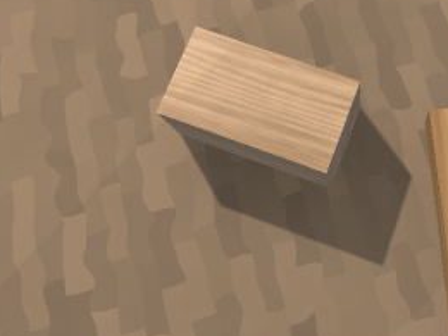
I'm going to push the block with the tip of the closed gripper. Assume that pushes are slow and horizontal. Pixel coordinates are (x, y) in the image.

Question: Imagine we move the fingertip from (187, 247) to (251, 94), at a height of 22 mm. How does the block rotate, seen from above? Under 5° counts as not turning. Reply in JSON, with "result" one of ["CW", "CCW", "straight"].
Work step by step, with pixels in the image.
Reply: In the image, it goes mostly up.
The center of mass is at (265, 109).
The push's line passes left of the center of mass.
Pushing up, left of the center of mass, turns it clockwise.
Answer: {"result": "CW"}
